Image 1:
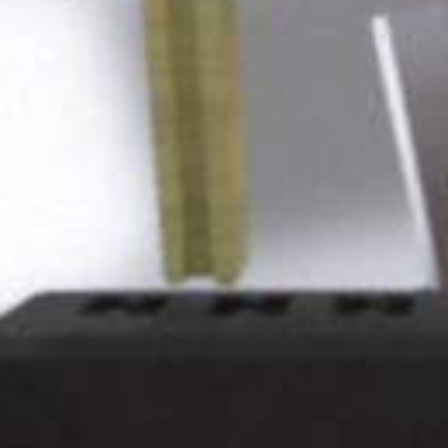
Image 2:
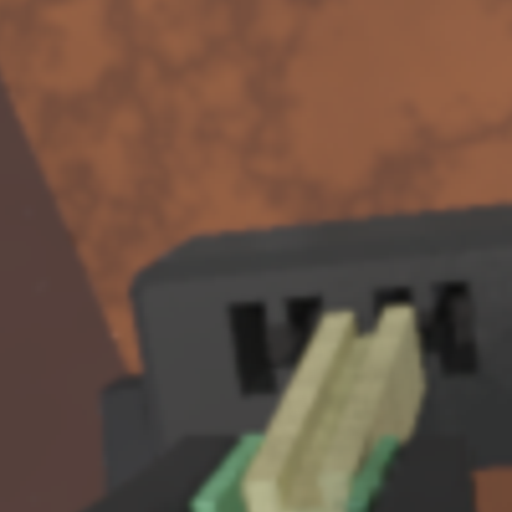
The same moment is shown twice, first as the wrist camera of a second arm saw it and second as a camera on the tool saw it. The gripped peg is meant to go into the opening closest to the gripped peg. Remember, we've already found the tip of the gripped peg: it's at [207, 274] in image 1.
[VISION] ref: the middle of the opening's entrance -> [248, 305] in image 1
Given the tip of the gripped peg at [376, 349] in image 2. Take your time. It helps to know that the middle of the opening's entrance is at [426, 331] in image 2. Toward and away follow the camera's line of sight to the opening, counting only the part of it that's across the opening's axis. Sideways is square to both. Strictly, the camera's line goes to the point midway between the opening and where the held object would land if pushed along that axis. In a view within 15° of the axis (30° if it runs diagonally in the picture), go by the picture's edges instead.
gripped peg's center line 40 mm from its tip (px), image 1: [190, 7]
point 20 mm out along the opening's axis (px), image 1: [242, 177]
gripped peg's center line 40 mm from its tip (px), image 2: [328, 472]
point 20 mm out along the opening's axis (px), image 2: [406, 368]
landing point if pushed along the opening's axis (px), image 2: [382, 340]
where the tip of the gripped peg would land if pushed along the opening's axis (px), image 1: [209, 306]

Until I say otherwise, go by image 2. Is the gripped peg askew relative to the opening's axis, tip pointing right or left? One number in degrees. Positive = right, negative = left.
-4

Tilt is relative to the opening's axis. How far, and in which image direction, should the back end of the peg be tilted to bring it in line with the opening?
4° to the left

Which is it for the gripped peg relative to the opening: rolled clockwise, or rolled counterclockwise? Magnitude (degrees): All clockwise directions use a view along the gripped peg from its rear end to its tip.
0°

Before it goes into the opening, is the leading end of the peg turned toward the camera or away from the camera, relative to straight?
toward

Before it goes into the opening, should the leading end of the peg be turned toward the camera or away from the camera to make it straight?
away

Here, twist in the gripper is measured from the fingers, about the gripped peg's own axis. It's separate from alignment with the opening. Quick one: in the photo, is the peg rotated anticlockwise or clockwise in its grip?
It's rotated anticlockwise in its grip.

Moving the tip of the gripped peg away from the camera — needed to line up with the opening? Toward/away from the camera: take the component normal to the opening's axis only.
no
